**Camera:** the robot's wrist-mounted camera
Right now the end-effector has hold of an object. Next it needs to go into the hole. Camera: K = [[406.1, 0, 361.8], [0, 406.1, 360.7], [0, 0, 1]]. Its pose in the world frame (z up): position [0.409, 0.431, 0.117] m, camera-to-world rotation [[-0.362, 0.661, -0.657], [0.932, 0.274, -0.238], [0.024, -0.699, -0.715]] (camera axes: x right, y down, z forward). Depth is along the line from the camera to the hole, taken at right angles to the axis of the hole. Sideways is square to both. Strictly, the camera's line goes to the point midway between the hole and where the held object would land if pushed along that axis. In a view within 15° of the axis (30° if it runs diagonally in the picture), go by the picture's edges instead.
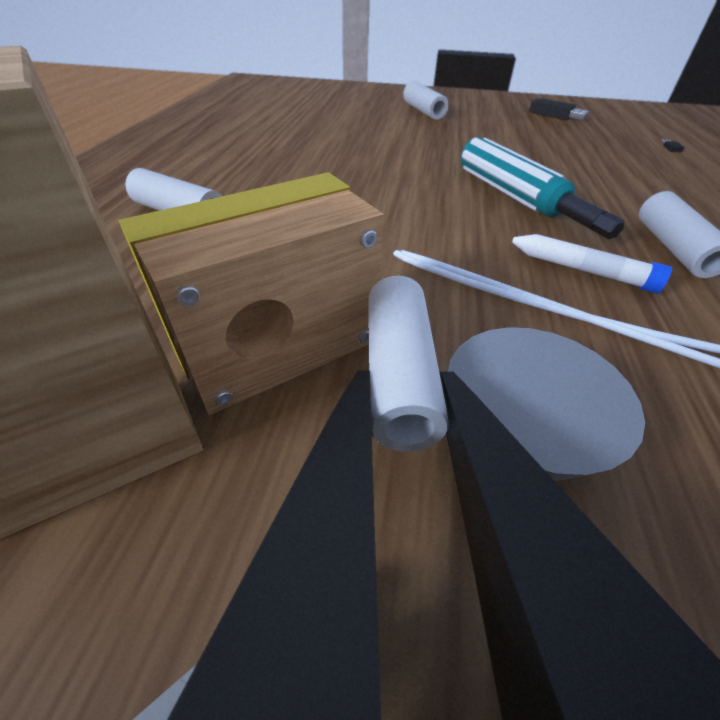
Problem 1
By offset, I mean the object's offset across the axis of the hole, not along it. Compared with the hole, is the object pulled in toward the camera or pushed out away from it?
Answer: Pushed out

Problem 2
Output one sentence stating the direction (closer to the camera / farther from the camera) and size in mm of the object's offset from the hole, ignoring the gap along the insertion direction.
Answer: The object is 24.2 mm farther from the camera.

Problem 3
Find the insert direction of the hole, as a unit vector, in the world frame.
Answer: [-0.57, -0.82, 0.00]

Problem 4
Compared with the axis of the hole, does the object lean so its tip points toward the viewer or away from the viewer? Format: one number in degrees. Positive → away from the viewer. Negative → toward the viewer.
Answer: 22

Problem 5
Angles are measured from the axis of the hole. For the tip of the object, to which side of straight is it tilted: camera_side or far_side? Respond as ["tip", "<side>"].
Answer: ["tip", "far_side"]

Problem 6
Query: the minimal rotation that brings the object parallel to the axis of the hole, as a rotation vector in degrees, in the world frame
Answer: [-3, 2, 34]

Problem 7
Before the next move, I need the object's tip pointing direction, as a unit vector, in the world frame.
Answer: [-0.93, -0.36, -0.05]

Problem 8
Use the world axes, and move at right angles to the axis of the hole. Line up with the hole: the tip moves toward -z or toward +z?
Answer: +z

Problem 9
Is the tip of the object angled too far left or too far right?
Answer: Too far right

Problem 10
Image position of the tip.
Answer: (396, 300)

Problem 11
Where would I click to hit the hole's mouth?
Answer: (261, 330)

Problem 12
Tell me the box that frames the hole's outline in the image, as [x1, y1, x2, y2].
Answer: [225, 299, 293, 358]

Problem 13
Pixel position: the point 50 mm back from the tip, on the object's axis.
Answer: (409, 426)

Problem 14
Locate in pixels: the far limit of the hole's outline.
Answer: (281, 345)

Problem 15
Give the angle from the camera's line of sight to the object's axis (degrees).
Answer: 34°

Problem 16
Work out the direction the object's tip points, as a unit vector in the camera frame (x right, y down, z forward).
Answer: [0.00, -0.68, 0.73]

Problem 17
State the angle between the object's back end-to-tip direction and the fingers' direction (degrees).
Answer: 9°

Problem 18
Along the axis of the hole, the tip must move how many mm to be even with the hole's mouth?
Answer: 6.3 mm

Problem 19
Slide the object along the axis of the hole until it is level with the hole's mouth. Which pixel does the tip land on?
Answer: (384, 289)
